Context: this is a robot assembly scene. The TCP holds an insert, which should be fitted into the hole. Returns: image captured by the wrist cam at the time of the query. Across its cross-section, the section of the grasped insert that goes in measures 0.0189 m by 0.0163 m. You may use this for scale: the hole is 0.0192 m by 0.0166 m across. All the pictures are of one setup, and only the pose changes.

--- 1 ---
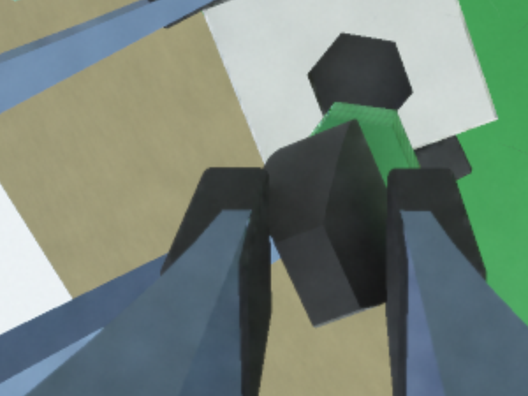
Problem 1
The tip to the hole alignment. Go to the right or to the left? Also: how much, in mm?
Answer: right, 0.3 mm
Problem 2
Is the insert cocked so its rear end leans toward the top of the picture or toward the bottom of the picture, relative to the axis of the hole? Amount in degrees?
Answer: down, 2 degrees
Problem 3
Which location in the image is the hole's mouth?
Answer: (360, 83)
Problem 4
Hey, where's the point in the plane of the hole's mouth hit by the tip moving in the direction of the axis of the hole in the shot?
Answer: (358, 115)

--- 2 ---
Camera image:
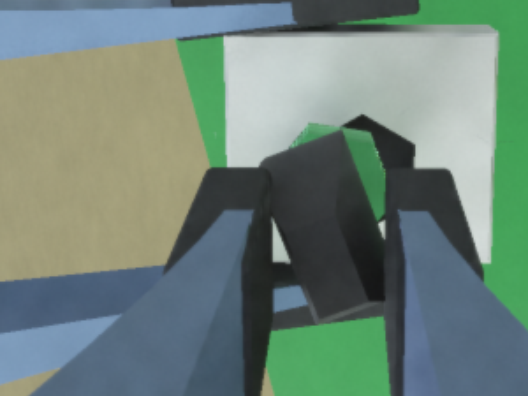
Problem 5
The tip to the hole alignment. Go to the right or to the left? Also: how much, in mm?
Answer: right, 4.8 mm
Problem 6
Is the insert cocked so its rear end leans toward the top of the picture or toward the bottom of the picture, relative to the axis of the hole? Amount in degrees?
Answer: 0 degrees
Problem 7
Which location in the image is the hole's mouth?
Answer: (362, 174)
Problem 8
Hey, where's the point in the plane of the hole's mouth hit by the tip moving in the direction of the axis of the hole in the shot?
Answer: (331, 173)

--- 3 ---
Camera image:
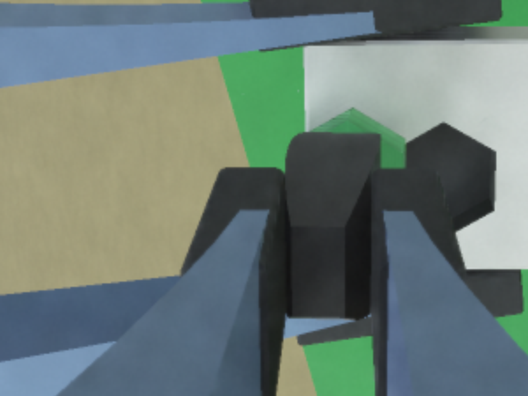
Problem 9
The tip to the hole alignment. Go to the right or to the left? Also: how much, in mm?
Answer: right, 14.1 mm
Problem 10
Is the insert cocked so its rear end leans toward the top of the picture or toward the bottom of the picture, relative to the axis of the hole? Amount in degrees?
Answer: 0 degrees
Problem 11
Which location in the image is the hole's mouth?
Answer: (442, 181)
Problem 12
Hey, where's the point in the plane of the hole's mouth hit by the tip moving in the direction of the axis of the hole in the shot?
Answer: (353, 164)

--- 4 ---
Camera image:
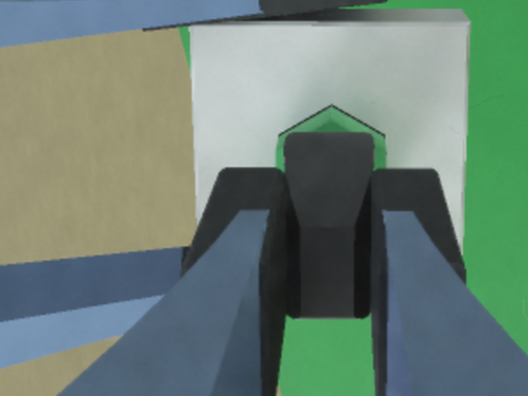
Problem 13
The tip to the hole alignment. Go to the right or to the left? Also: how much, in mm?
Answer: 0.0 mm
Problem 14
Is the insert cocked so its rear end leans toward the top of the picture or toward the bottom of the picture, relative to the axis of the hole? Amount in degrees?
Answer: 0 degrees
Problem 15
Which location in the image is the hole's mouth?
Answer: (331, 164)
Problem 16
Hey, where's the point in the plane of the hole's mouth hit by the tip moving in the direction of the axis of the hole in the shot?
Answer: (331, 164)
